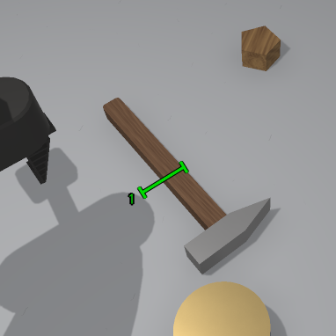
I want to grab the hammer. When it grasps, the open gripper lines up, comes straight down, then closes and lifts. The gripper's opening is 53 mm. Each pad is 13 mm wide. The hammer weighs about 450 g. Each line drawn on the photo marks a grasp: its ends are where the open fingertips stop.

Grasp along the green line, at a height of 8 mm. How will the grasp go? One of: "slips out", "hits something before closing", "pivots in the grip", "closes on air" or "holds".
pivots in the grip
